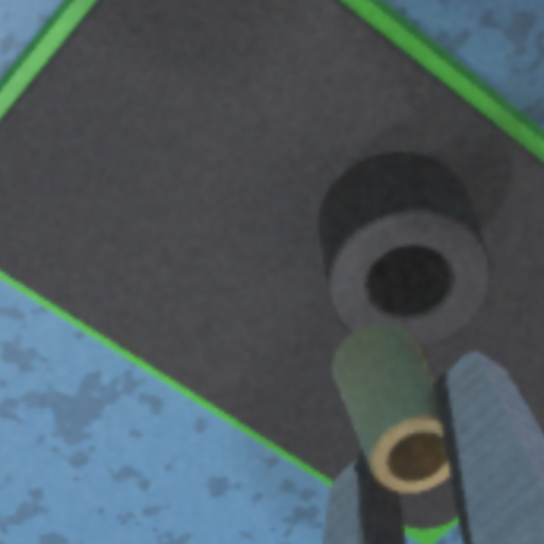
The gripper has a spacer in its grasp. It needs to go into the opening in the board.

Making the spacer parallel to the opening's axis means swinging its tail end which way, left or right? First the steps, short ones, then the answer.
Tip at (375, 360)
10 mm back along its center line: (397, 409)
If it were straight, that would be at (385, 411)
The difference has a component of 12.2 px right
At about 8.72 px/mm, that's 12.2 / 8.72 = 1.4 mm
Its tail end leans asin(1.4 / 10) = 8° that way, so its tip points left
=> Left

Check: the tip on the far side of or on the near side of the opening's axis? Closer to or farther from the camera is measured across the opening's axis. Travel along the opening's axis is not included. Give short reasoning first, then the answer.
Tip at (375, 360), opening at (409, 283)
Gap along the axis ≈ 24.2 mm
Pushed straight in, it lands at (355, 253)
Its miss has a component of 40.2 px to the near side
Scale that way ≈ 6.25 px/mm
Offset = 40.2 / 6.25 = 6.4 mm
=> Near side

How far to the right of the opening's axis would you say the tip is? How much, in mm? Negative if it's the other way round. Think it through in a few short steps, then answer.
Tip at (375, 360), opening at (409, 283)
Gap along the axis ≈ 24.2 mm
Pushed straight in, it lands at (355, 253)
Its miss has a component of 47.1 px left
Scale that way ≈ 7.54 px/mm
Offset = 47.1 / 7.54 = 6.2 mm
=> -6.2

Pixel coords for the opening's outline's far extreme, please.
(416, 316)

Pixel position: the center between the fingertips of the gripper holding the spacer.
(413, 423)

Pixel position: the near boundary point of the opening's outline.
(402, 248)

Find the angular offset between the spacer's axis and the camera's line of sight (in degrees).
38

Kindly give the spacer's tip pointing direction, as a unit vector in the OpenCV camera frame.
[-0.17, -0.57, 0.80]

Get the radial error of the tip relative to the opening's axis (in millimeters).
9.0
